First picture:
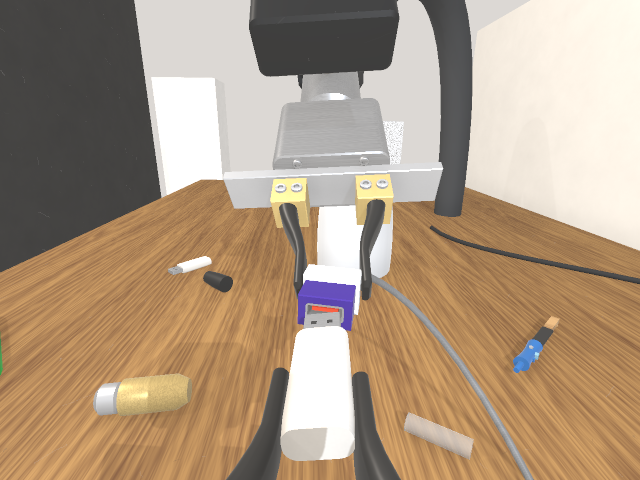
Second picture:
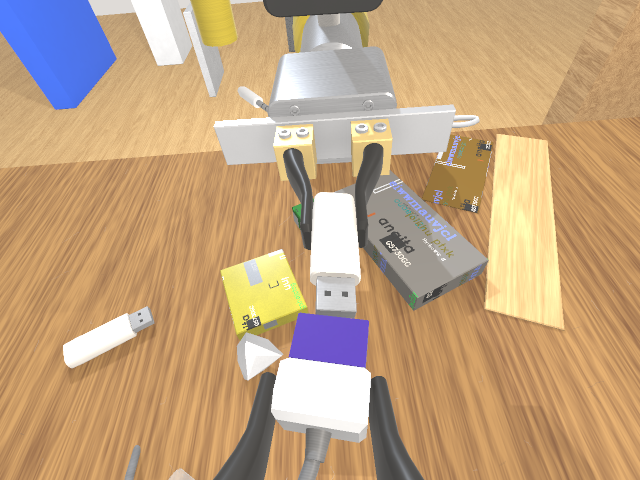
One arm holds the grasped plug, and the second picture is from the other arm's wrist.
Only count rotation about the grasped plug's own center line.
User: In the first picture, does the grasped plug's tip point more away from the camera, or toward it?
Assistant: away
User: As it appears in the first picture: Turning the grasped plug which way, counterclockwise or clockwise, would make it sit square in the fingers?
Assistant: clockwise
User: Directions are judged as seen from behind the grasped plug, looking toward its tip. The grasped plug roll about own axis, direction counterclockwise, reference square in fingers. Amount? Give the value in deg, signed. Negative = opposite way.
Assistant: +9
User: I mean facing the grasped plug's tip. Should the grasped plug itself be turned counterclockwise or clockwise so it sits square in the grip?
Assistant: counterclockwise
